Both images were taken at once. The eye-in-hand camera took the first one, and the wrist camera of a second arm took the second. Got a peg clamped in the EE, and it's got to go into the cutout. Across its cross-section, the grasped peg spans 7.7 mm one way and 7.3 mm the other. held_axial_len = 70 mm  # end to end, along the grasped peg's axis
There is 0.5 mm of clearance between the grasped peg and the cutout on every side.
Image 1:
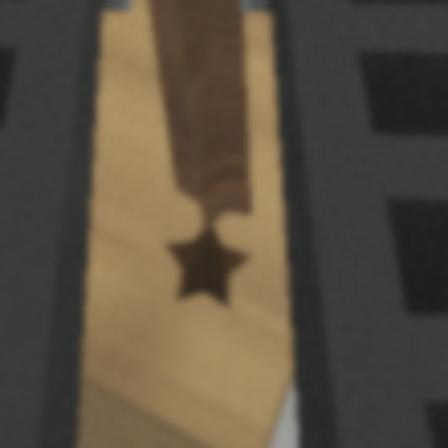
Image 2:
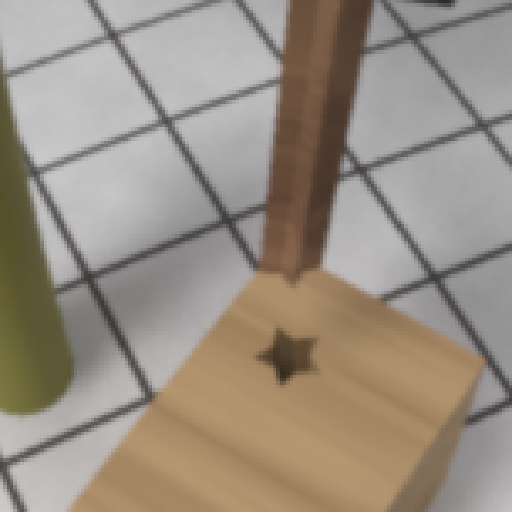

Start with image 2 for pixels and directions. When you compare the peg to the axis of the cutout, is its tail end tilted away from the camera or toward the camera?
toward
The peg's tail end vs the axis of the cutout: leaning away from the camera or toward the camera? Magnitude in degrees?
toward, 2°
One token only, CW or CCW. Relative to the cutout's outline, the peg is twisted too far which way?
CCW
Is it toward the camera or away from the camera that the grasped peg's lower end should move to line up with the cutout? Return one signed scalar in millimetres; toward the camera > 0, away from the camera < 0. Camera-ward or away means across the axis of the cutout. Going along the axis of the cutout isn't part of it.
0
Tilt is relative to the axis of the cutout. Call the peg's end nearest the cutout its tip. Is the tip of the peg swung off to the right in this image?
No.
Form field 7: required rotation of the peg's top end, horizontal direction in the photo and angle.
Left, 3°
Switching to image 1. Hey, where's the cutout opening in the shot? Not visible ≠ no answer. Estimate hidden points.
x=206, y=264
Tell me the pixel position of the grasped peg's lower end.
x=217, y=189
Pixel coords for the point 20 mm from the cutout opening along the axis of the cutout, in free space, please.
x=210, y=199
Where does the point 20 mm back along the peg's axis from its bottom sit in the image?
x=209, y=98
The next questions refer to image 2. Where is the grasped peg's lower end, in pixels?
x=288, y=261
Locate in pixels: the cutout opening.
x=289, y=356
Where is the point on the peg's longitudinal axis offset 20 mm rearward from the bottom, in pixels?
x=303, y=162
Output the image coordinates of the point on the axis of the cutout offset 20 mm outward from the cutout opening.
x=293, y=275
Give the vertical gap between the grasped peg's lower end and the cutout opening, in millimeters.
23 mm
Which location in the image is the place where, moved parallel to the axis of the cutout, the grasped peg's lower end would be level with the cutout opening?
x=284, y=355
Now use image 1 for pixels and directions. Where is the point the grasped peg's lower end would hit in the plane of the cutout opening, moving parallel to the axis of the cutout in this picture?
x=212, y=265
